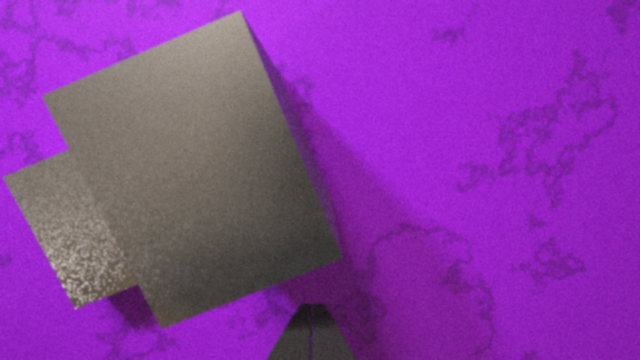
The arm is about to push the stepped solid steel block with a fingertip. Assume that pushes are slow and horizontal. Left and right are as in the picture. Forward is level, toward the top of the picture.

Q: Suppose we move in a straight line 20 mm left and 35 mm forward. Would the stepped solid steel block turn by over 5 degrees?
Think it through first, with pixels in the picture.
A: The push goes from [312, 324] to [245, 216].
In the picture, it goes mostly up.
The center of mass is at [203, 178]. Projected to the push's height, it's at [193, 182].
The push's line passes right of the center of mass.
Pushing up, right of the center of mass, turns it counterclockwise.
Answer: Yes.
